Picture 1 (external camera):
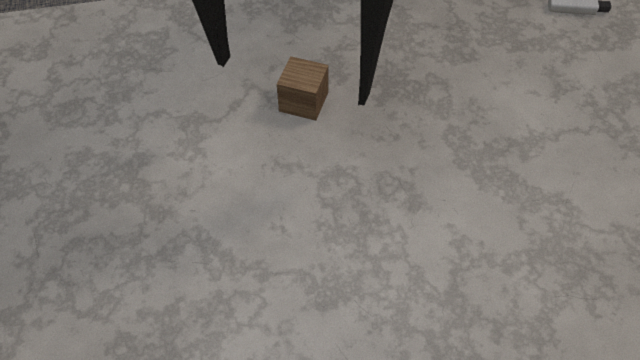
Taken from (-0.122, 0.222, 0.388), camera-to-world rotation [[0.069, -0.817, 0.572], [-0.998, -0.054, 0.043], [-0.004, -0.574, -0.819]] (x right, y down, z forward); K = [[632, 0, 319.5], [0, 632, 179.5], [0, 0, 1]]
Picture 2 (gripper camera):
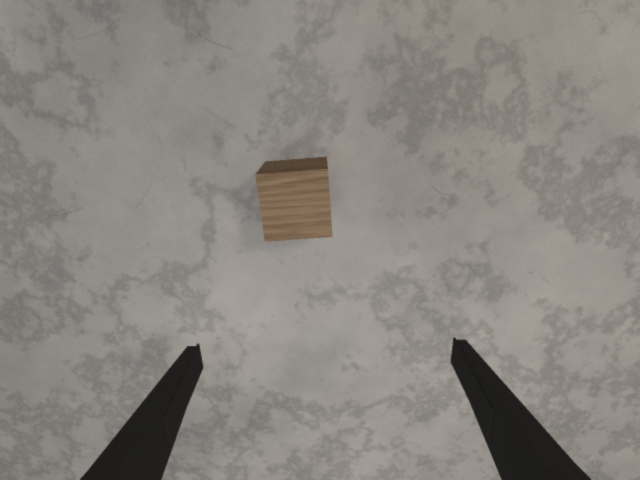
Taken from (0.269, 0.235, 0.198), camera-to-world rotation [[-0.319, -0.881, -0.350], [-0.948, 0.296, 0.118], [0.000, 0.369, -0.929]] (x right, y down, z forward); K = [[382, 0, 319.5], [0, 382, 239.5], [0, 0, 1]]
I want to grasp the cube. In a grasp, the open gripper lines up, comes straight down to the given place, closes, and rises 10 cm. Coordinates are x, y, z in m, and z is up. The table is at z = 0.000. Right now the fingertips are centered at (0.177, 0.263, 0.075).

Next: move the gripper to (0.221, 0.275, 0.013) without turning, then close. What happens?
It's held firmly, and lifts cleanly.

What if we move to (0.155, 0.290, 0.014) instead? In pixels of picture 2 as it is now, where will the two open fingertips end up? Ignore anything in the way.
(206, 327) and (377, 323)

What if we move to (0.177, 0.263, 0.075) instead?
(201, 355) and (451, 350)
